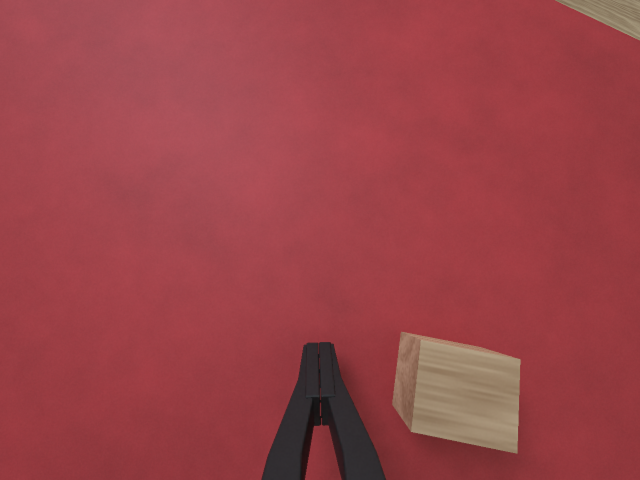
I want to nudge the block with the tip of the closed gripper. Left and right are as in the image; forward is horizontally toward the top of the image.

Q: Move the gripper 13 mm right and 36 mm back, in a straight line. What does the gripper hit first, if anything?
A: Nothing

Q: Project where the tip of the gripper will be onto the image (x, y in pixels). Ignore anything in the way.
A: (344, 429)

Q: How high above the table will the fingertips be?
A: 10 mm
